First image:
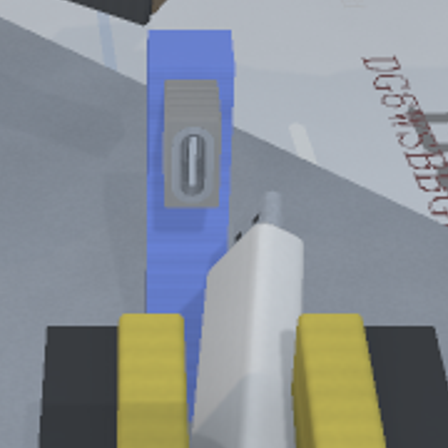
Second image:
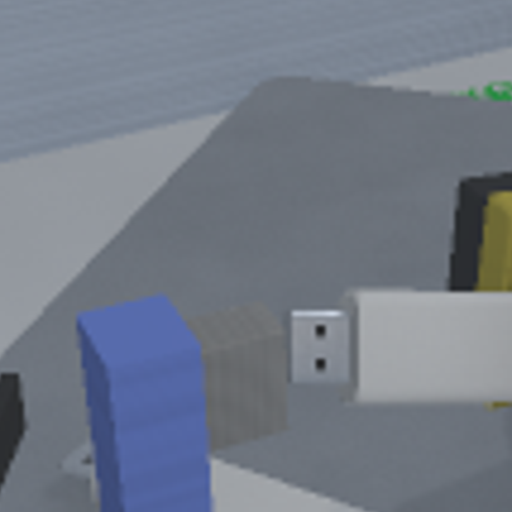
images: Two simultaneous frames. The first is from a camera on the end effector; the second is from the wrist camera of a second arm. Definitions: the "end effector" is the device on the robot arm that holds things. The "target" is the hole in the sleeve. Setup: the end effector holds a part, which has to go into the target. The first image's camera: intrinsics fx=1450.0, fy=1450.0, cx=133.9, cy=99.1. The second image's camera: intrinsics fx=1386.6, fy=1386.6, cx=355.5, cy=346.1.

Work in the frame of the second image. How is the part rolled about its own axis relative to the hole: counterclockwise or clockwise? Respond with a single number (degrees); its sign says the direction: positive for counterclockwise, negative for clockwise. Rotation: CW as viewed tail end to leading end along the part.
-30
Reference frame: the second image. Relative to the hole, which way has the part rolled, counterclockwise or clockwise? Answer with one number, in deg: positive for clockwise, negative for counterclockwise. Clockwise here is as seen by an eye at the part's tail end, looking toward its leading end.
30
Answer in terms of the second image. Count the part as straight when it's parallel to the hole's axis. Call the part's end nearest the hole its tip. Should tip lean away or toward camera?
away
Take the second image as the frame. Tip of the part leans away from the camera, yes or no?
No
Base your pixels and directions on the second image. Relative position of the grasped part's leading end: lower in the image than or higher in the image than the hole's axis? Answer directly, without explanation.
higher
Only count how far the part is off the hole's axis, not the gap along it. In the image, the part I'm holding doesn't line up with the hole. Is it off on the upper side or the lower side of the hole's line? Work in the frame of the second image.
upper
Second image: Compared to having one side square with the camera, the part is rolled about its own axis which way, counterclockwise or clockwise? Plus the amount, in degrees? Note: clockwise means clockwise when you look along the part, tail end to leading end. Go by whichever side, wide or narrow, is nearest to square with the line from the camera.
Unclear from this view: somewhere between 21° clockwise and 8° counterclockwise. I'd look again from closer, or from another side.
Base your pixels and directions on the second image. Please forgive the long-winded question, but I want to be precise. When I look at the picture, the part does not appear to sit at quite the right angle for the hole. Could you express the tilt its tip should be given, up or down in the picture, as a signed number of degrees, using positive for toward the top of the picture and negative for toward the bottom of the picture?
-13°
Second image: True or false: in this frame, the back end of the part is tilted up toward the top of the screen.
False
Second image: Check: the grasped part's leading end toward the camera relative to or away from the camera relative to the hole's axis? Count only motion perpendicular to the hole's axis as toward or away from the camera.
away
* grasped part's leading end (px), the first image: (258, 211)
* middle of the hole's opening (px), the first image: (192, 165)
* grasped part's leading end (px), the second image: (286, 347)
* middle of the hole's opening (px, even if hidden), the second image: (274, 366)
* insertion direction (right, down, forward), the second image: [-0.90, 0.23, -0.36]
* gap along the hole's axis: 4.4 mm
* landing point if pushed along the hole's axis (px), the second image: (248, 357)
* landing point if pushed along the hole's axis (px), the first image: (255, 189)
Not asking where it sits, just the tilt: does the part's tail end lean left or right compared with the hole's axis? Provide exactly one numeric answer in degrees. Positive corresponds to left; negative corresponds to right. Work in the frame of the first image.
8
